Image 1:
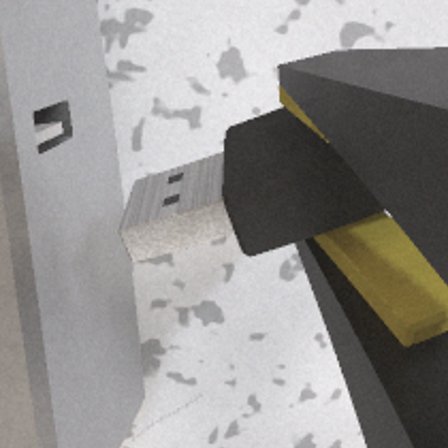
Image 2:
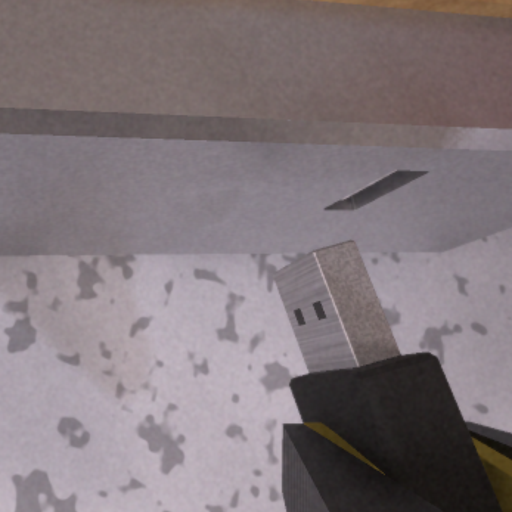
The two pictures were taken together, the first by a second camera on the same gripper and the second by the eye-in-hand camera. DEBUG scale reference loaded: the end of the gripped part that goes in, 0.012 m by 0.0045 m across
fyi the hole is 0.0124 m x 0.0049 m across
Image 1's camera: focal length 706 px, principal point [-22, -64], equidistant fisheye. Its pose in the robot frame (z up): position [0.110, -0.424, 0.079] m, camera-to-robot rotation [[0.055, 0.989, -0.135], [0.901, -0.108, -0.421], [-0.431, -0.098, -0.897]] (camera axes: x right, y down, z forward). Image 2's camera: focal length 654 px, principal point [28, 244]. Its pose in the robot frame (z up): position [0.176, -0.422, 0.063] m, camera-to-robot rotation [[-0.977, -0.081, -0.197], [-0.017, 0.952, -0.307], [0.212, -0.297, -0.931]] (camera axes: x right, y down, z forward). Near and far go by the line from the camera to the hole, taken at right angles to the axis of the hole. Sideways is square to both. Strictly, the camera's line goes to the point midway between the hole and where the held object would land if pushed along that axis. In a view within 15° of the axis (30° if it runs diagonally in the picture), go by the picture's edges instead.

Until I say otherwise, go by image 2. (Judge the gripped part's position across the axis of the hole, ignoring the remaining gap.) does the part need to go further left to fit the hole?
no

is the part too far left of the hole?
yes

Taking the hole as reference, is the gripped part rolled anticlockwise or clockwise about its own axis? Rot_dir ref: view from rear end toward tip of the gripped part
Anticlockwise

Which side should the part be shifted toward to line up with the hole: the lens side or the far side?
the far side

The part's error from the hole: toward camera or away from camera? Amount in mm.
Toward camera, 9 mm.

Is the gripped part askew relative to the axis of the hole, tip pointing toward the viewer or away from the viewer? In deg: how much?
Toward, 7.8°

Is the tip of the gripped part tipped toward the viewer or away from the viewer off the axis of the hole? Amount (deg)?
Toward, 7.8°
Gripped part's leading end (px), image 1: [132, 219]
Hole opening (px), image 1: [54, 125]
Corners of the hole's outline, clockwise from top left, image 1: [32, 112], [68, 99], [73, 136], [38, 155]
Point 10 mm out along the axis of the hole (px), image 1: [136, 115]
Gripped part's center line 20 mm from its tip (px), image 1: [304, 164]
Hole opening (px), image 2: [372, 191]
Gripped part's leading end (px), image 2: [309, 257]
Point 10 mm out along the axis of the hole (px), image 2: [392, 273]
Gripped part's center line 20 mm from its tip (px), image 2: [382, 444]
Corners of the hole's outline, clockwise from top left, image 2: [321, 210], [393, 170], [431, 171], [354, 210]
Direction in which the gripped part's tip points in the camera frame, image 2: [-0.26, -0.94, 0.23]
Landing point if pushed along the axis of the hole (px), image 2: [294, 184]
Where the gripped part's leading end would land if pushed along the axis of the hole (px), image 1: [62, 224]
